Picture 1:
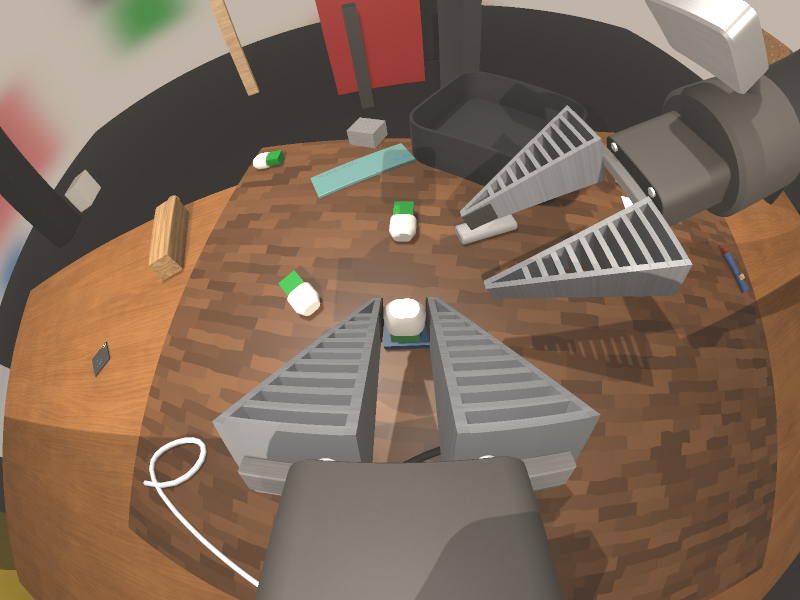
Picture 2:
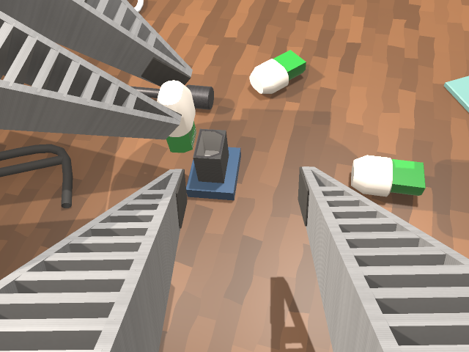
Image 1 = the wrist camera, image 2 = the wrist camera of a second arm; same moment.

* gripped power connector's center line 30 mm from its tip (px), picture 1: (404, 310)
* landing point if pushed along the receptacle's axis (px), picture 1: (405, 334)
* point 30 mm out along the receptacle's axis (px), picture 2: (202, 97)
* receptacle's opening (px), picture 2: (209, 143)
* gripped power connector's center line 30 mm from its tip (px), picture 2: (172, 97)
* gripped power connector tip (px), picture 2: (184, 140)
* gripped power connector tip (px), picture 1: (405, 333)
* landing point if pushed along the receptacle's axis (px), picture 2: (184, 142)
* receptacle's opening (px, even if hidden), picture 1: (404, 314)
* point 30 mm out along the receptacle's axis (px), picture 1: (399, 290)
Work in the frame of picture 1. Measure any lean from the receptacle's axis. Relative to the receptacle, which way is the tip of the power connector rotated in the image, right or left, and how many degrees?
Left, 3.7 degrees
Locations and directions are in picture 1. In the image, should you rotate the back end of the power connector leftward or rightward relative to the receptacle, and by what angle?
Leftward, 3.7°
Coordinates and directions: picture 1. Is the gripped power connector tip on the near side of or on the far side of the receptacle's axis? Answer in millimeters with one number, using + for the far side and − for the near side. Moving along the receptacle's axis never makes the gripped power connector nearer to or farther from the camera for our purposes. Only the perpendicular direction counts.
-12.1
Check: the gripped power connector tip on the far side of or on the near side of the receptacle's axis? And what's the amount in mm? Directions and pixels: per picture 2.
far side, 3.5 mm
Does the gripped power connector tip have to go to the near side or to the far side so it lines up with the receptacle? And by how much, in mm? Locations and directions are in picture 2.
near side, 3.5 mm
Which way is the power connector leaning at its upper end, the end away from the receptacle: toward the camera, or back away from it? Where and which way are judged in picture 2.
Toward the camera
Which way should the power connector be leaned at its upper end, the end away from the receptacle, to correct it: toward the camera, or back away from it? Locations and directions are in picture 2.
Back away from it
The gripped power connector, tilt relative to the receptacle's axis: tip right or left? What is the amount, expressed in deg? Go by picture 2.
right, 1.2°
